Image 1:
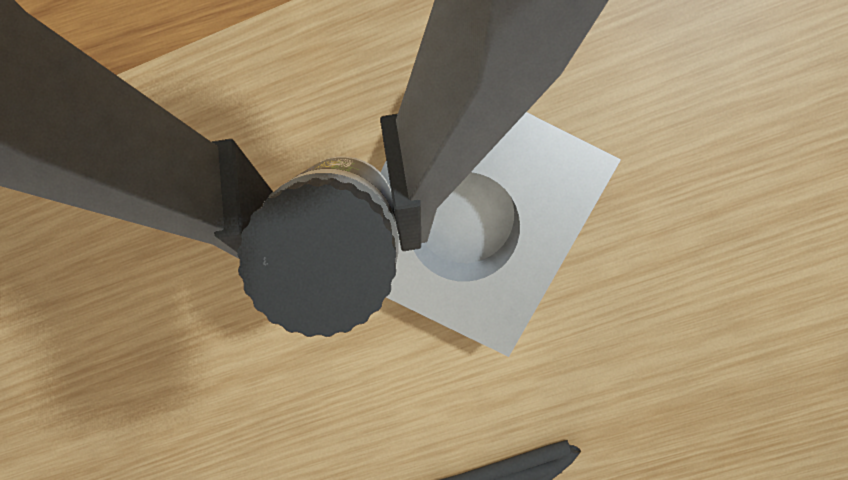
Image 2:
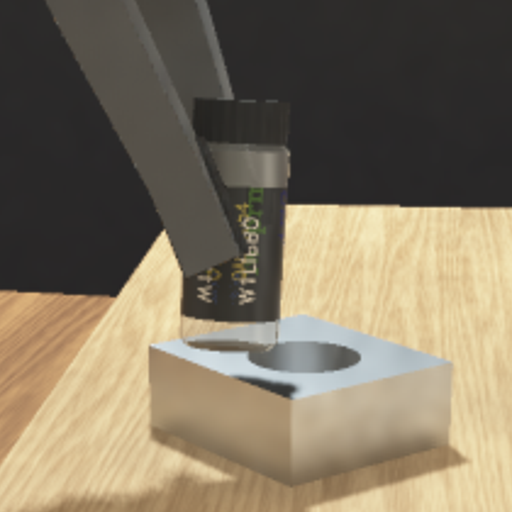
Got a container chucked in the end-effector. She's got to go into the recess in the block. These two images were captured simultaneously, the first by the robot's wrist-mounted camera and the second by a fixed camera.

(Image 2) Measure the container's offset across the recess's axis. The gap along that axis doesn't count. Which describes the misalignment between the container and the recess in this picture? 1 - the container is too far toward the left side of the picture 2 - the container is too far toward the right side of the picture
1
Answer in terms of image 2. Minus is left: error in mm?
-23 mm
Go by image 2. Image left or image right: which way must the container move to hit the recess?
Image right
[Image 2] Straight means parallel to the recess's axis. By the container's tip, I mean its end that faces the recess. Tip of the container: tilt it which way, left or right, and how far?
2.9° to the right
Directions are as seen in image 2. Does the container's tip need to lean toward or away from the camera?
It needs to lean away from the camera.
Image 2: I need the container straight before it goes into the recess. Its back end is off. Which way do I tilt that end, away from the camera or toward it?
Toward the camera.
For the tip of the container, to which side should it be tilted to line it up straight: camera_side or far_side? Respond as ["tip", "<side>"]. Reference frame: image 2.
["tip", "far_side"]
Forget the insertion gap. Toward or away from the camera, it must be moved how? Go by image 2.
Away from the camera
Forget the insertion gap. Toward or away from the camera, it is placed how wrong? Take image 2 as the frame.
Too much toward the camera
